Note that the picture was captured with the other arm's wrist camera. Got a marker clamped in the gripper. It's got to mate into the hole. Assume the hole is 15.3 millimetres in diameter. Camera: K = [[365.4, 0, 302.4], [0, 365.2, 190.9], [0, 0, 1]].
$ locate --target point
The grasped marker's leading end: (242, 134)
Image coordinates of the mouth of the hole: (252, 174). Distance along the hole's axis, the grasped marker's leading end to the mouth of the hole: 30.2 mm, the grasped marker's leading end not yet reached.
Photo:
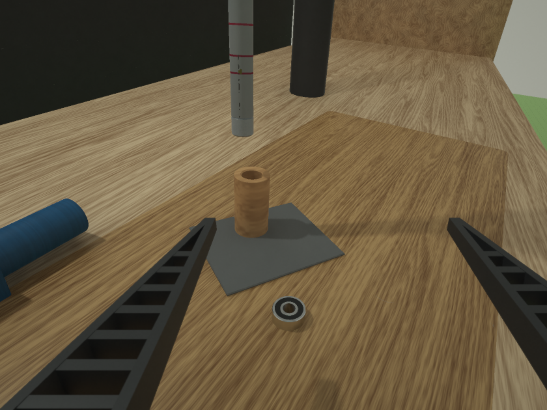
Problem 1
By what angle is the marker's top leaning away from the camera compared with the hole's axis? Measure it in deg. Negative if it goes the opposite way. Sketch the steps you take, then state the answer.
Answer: If it were straight, the marker would be seen about 69° from end-on
It's seen about 74° from end-on
Its top leans 74 - 69 = 5° away from the camera, so its leading end points towards the camera
=> 5

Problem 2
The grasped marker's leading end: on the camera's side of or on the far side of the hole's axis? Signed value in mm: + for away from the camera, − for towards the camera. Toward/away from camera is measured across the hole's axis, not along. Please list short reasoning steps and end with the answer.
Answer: Leading end at (242, 134), hole at (252, 174)
Gap along the axis ≈ 30.2 mm
Pushed straight in, it lands at (242, 173)
Its miss has a component of 0.0 px towards the camera
Scale that way ≈ 0.62 px/mm
Offset = 0.0 / 0.62 = 0.0 mm
=> 0.0

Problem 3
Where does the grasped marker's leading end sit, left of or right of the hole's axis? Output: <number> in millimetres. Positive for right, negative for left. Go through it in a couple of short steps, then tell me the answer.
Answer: Leading end at (242, 134), hole at (252, 174)
Gap along the axis ≈ 30.2 mm
Pushed straight in, it lands at (242, 173)
Its miss has a component of 9.5 px left
Scale that way ≈ 1.39 px/mm
Offset = 9.5 / 1.39 = 6.8 mm
=> -6.8

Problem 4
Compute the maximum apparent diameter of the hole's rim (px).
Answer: 21

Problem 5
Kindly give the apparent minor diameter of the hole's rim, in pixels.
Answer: 9

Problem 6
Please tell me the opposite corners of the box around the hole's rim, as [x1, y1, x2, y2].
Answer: [241, 169, 262, 178]

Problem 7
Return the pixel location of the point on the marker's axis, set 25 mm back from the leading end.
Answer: (242, 97)

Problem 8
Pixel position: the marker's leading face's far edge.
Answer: (242, 132)

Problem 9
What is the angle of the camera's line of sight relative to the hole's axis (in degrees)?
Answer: 63

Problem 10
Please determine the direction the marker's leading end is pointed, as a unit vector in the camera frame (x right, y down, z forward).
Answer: [-0.05, 0.91, 0.41]

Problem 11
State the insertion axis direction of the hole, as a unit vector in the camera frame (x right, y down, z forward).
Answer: [-0.08, 0.87, 0.49]

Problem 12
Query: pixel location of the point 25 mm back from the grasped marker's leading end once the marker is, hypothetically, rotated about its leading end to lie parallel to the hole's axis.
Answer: (242, 98)

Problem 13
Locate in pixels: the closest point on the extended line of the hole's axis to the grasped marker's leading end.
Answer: (252, 134)
